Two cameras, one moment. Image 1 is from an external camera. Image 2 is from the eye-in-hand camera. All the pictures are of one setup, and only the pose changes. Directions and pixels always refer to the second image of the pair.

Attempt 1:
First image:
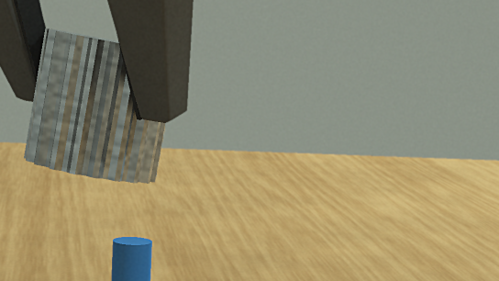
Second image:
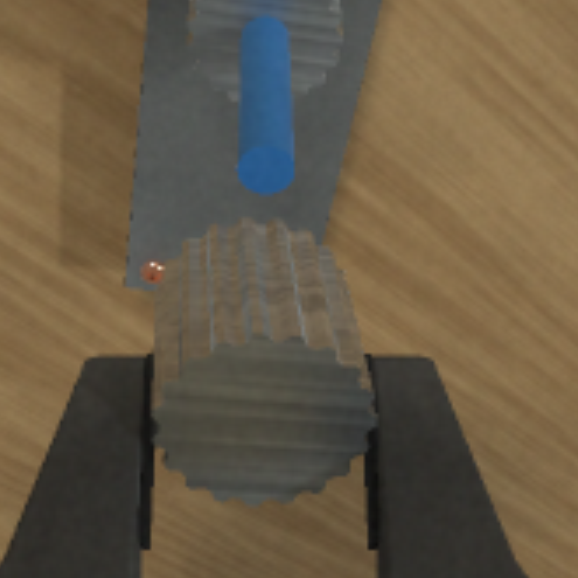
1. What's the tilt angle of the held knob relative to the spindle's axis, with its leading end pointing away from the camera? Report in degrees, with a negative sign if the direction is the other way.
7
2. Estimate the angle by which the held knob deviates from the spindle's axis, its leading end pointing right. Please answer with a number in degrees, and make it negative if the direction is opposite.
-4

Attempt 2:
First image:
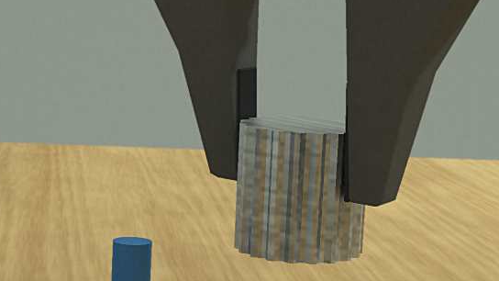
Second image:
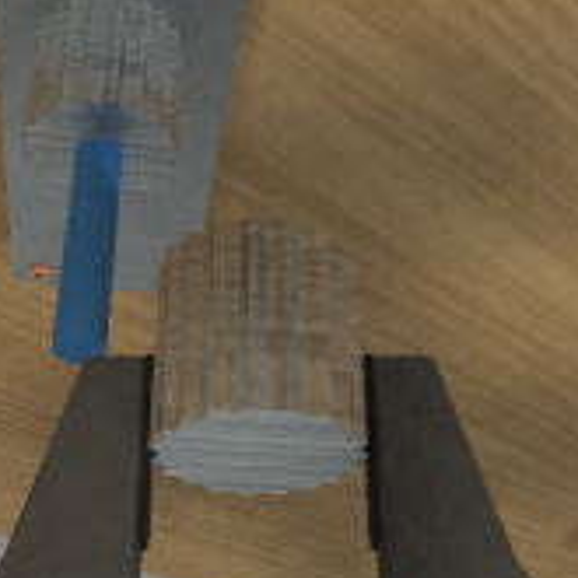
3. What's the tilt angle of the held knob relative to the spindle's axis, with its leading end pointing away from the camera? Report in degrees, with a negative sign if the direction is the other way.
-1
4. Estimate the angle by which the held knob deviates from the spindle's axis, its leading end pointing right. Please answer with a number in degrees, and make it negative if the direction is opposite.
0

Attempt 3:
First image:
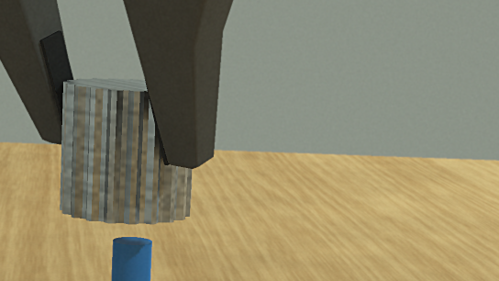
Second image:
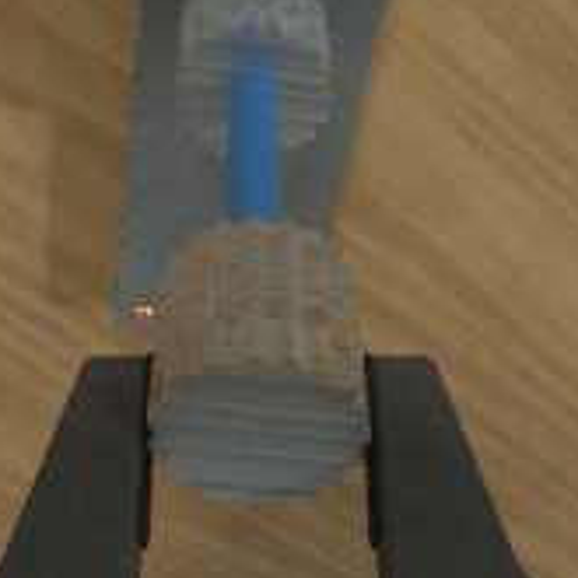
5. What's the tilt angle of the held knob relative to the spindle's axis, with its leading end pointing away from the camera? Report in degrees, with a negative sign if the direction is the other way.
0
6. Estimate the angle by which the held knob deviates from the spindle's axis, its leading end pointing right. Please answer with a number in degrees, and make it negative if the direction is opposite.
0
